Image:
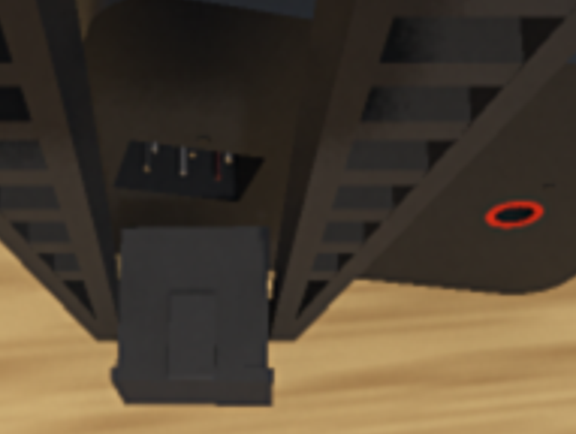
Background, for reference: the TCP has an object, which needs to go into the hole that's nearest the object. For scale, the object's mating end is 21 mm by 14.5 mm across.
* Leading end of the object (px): (198, 245)
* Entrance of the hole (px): (187, 173)
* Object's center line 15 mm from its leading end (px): (196, 342)
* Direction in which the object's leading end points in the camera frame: [0.02, -0.98, 0.20]
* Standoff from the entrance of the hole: 16.4 mm
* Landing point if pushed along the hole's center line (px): (198, 146)
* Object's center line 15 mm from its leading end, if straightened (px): (198, 340)
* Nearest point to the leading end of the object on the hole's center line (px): (187, 267)

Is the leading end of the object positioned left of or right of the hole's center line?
Right

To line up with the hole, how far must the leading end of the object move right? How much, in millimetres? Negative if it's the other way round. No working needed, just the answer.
-1.7

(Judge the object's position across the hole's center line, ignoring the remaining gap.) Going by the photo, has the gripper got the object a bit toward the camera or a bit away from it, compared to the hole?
A bit toward the camera, 8.0 mm.

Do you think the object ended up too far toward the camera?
Yes

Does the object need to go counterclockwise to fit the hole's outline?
No

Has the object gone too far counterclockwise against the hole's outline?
Yes

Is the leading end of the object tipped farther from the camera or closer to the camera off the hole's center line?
Closer

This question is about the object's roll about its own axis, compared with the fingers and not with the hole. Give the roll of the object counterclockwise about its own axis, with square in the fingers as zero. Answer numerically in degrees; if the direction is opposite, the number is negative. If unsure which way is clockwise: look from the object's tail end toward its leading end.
4
